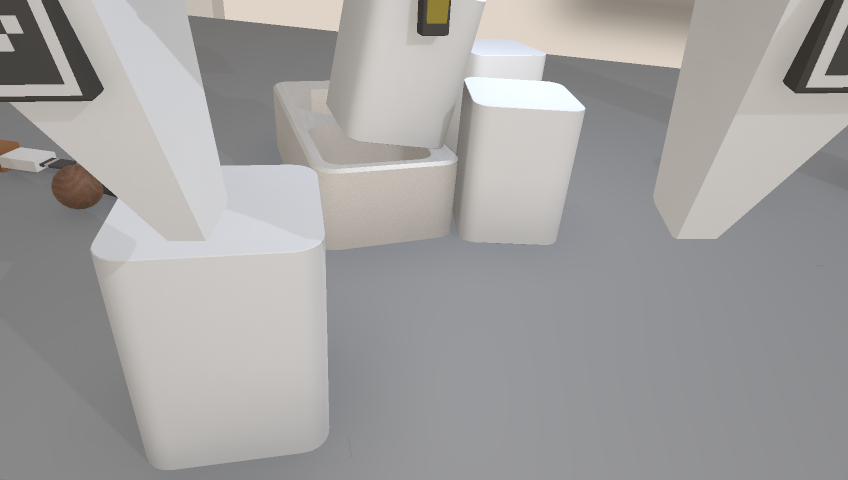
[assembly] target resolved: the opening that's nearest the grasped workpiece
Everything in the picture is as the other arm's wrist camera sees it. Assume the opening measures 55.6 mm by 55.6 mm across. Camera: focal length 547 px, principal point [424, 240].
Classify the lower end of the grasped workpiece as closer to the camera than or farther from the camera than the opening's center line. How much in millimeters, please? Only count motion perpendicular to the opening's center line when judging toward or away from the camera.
farther, 11.4 mm

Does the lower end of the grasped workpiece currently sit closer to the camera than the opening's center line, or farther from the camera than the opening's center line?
farther

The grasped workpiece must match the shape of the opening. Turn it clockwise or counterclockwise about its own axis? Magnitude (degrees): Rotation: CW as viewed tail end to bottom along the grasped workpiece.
clockwise, 1°

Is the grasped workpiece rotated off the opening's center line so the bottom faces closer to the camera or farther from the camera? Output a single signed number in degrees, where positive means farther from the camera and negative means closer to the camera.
1

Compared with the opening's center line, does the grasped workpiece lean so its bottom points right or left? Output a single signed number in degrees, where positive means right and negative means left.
-10

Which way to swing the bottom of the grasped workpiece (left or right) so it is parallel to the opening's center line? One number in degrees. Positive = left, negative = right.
-10

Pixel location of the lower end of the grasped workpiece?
[383, 124]

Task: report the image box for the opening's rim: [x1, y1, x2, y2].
[305, 122, 436, 166]

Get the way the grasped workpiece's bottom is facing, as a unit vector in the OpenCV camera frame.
[-0.25, 0.83, 0.50]

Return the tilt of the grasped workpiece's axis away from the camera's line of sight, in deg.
71°

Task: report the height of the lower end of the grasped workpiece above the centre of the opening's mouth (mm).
6.2 mm

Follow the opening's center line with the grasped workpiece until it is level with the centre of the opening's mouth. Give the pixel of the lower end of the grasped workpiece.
[383, 135]
